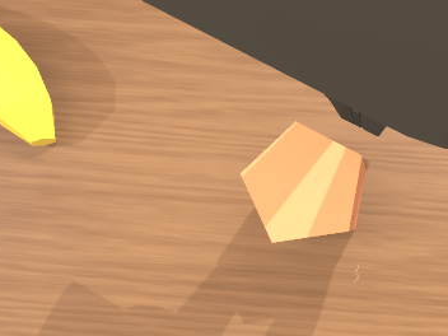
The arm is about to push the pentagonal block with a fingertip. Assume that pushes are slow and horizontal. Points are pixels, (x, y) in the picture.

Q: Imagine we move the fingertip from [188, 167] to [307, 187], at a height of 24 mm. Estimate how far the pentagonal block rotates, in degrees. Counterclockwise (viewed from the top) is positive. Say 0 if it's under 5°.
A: 0

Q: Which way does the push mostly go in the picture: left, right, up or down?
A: right
